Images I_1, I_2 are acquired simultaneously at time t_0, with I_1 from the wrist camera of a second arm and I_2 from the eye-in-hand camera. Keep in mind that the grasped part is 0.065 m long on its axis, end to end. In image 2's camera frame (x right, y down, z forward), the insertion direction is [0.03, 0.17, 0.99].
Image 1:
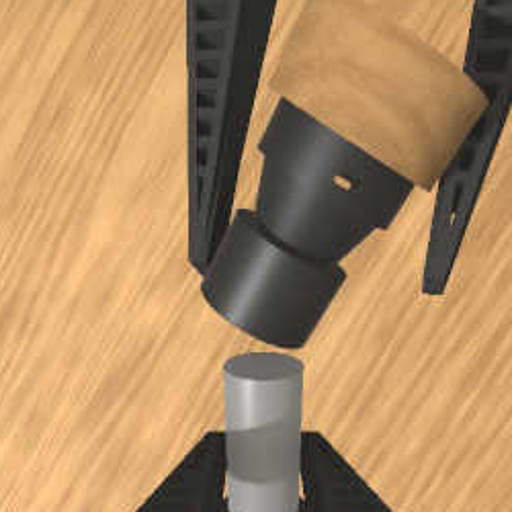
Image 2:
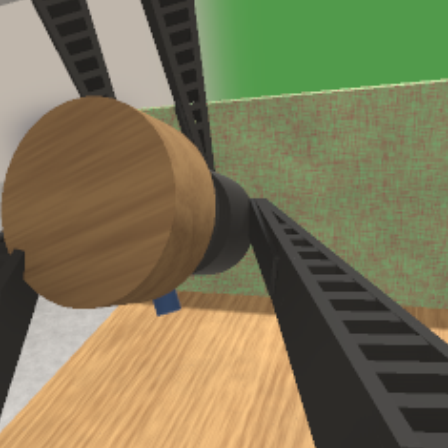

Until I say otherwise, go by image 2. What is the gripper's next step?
Tilt the grasped part's tail end 28° right and 5° up in the image, pivoting on its leading end. Move the grasped part 7.4 mm left and 15.6 mm up in the image. Then push it straight on.
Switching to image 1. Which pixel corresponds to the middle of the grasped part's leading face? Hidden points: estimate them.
(253, 314)
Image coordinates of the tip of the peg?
(263, 365)
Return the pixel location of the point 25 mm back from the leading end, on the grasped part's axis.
(302, 226)
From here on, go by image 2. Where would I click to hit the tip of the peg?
(179, 180)
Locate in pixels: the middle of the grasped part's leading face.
(206, 223)
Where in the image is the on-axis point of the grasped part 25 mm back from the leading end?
(169, 217)
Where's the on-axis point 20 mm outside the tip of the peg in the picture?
(183, 162)
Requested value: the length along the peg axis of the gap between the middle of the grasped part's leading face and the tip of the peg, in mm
7.5
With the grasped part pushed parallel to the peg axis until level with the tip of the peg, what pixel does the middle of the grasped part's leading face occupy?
(203, 228)
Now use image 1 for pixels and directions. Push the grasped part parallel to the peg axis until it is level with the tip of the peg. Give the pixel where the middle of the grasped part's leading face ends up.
(253, 342)
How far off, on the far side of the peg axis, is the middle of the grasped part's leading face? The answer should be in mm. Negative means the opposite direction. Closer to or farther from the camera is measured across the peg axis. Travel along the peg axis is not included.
17.1
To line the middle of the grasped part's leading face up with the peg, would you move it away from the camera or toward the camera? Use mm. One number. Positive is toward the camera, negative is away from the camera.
17.1
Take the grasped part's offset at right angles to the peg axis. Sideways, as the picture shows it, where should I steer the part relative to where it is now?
Further right
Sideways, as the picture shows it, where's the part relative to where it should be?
Too far left
